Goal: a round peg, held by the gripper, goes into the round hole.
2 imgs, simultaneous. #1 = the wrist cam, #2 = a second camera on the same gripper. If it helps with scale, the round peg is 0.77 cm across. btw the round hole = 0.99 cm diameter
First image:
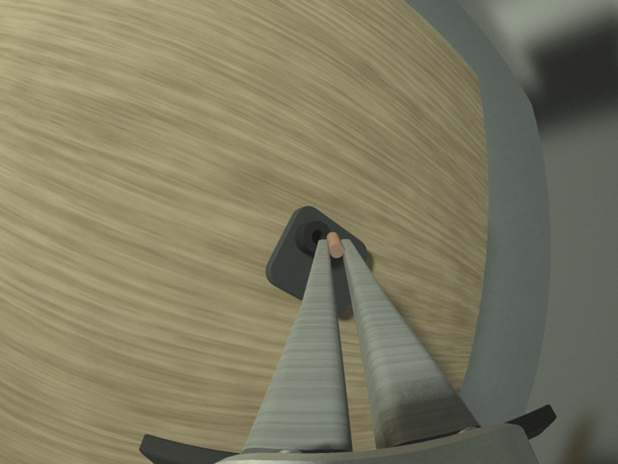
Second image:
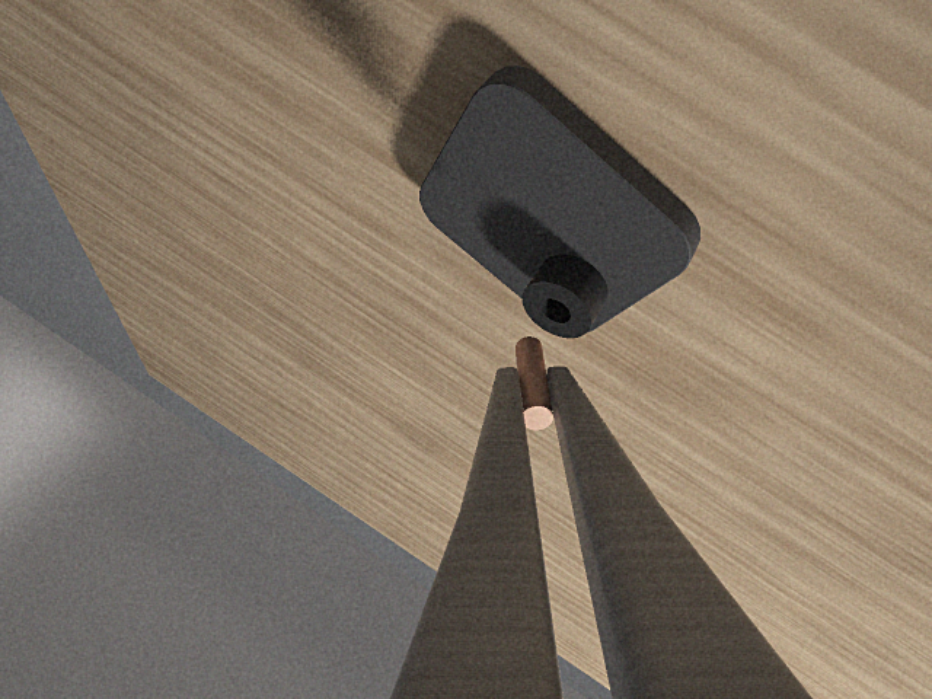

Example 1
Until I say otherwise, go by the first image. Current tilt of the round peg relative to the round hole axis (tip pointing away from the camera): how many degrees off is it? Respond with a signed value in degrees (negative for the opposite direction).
32

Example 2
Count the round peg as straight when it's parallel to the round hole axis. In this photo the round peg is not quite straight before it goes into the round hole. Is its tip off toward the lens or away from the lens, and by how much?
Away from the lens, 32°

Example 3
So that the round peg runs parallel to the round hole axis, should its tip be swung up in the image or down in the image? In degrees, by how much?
Down, 13°

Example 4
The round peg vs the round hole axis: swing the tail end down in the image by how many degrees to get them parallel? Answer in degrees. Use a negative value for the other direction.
-13
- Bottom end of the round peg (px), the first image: (332, 238)
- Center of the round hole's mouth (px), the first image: (318, 237)
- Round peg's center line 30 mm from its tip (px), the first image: (336, 251)
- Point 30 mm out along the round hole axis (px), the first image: (343, 232)
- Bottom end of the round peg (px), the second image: (528, 347)
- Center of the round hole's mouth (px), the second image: (555, 311)
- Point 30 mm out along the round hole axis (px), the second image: (509, 383)
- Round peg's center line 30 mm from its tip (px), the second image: (537, 418)
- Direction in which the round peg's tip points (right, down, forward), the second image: [0.00, -0.58, 0.82]
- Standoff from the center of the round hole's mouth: 18 mm
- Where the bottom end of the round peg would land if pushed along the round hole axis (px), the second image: (555, 306)
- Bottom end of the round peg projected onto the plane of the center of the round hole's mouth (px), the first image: (318, 240)

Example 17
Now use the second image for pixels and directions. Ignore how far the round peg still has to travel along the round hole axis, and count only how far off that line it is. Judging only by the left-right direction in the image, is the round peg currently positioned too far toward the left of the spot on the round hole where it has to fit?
Yes

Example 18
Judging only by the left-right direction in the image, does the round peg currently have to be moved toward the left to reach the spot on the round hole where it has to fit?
No
